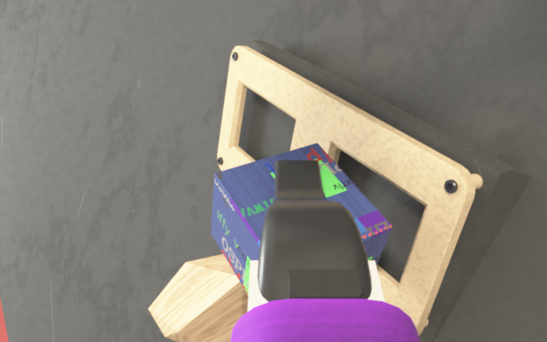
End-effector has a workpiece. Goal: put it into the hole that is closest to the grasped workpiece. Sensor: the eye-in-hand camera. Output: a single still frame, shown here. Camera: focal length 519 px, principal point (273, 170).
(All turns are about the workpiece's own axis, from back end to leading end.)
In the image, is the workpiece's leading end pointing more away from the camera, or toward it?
Away
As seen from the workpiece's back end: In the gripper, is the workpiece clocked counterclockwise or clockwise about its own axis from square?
Clockwise
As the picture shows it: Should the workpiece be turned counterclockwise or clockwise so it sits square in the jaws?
Counterclockwise
